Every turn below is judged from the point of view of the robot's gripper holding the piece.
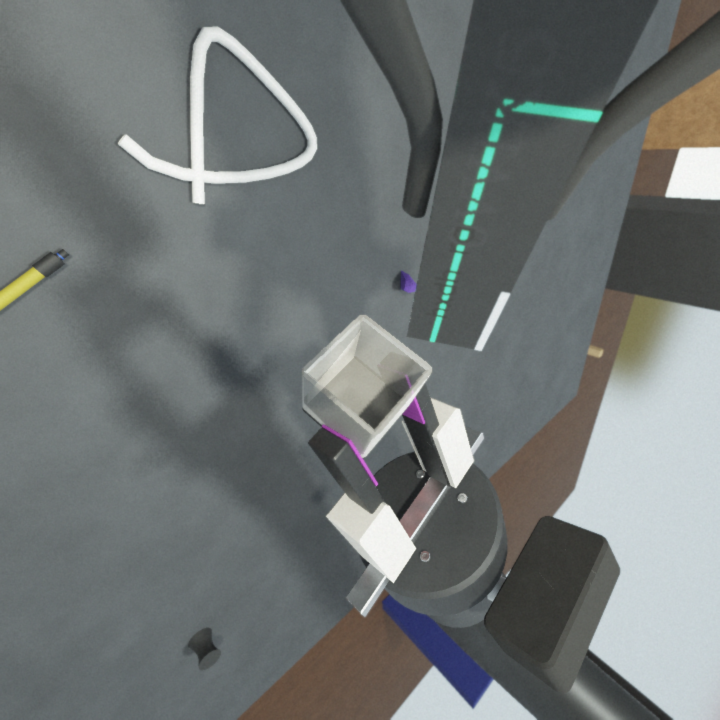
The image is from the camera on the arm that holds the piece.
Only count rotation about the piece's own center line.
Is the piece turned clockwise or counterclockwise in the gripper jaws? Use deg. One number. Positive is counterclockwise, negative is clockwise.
-11
